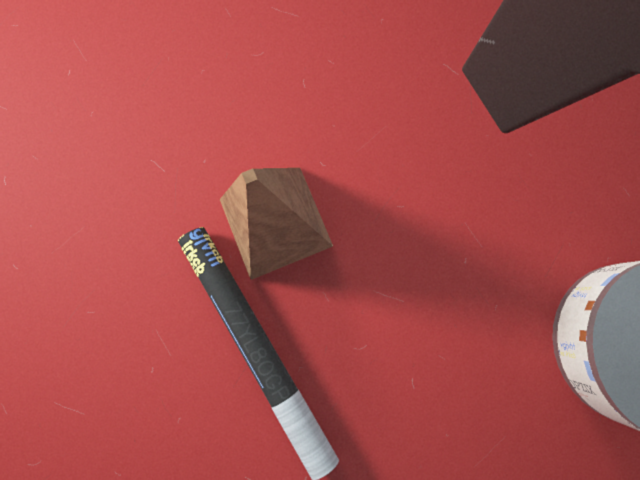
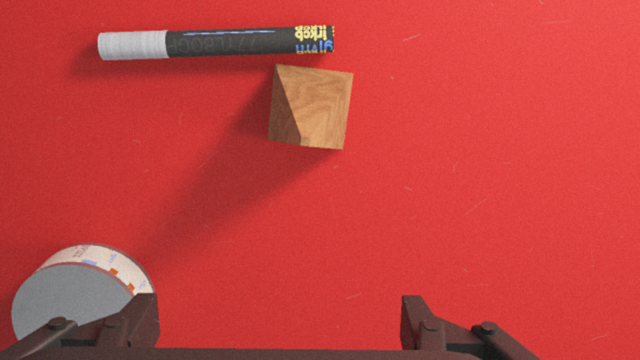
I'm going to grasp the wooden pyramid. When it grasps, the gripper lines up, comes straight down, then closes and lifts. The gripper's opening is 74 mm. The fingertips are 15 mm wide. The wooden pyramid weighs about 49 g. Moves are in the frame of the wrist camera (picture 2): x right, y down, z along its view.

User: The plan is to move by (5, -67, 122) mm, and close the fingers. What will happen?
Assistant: It's held firmly, and lifts cleanly.

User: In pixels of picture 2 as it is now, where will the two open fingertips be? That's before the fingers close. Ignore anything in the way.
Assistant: (233, 129) and (376, 131)

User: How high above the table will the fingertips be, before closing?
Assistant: 73 mm
